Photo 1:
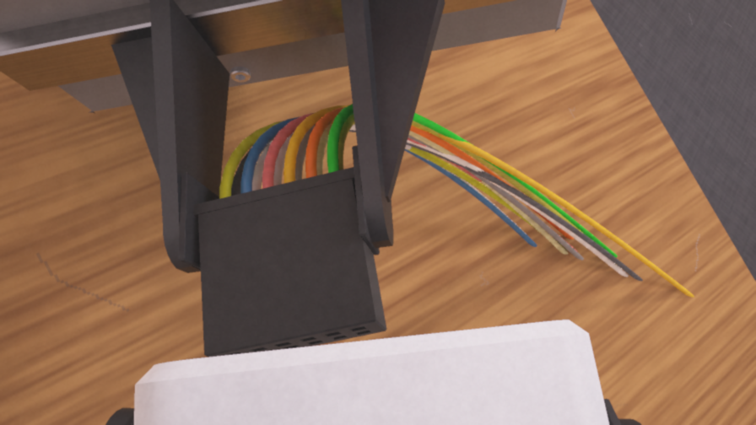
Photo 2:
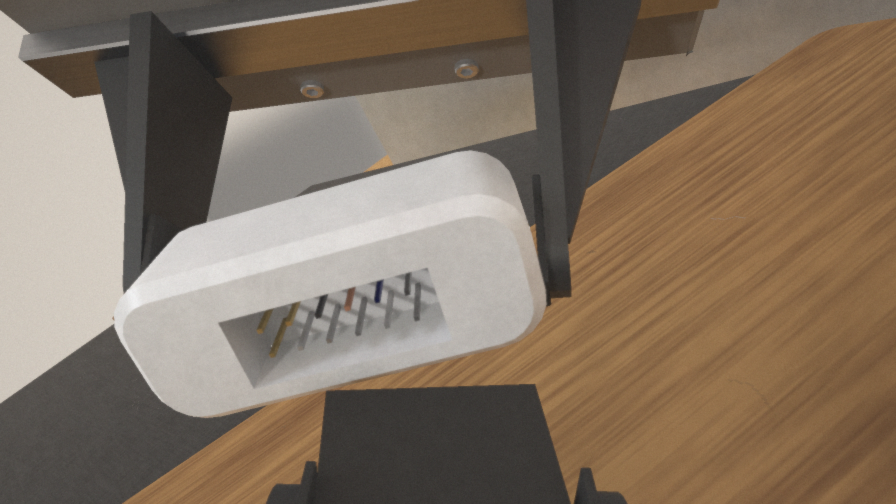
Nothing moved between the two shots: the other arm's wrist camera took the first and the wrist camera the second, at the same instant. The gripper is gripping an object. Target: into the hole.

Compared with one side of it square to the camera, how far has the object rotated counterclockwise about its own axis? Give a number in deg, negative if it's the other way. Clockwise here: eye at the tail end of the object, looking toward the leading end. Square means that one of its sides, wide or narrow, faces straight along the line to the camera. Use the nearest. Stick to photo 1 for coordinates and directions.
-17
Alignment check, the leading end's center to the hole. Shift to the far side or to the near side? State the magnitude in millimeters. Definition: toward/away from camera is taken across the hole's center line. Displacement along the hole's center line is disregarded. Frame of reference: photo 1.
Near side, 14.8 mm
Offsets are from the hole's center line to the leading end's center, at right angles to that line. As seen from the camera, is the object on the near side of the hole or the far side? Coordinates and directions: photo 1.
far
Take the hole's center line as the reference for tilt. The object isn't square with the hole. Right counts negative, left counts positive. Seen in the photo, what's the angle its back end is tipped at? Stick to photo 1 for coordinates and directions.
3°
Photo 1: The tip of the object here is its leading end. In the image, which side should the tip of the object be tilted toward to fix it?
Left
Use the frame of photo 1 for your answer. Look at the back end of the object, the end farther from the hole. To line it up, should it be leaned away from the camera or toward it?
Toward it
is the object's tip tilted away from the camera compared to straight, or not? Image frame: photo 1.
no
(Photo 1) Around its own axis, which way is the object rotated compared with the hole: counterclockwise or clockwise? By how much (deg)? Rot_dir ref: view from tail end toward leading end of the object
Clockwise, 18 degrees
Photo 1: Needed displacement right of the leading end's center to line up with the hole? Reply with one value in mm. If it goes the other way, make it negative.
9.6
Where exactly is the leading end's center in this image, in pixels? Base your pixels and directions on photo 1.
[299, 343]
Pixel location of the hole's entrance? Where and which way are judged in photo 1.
[364, 345]
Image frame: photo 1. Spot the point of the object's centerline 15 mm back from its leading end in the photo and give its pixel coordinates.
[290, 258]
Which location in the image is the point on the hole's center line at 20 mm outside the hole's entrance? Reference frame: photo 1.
[350, 210]
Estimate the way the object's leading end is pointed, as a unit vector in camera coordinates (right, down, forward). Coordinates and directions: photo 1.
[0.17, 0.91, -0.38]
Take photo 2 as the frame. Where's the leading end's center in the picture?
[431, 414]
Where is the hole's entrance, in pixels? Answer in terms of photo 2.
[336, 331]
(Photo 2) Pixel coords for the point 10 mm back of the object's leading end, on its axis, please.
[436, 473]
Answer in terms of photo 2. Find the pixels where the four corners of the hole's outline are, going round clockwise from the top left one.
[217, 322], [427, 267], [452, 339], [253, 389]
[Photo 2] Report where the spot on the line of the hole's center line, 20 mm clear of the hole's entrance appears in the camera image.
[309, 439]
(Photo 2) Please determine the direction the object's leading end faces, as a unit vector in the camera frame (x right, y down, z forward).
[-0.09, -0.52, 0.85]
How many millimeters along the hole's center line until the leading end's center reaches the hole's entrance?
2.3 mm
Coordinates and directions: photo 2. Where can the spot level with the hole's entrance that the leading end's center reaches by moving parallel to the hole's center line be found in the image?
[431, 403]
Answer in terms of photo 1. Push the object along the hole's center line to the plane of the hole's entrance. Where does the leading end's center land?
[300, 357]
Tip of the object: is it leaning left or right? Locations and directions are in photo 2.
Left.
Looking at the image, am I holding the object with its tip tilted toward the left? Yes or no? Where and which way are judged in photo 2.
Yes
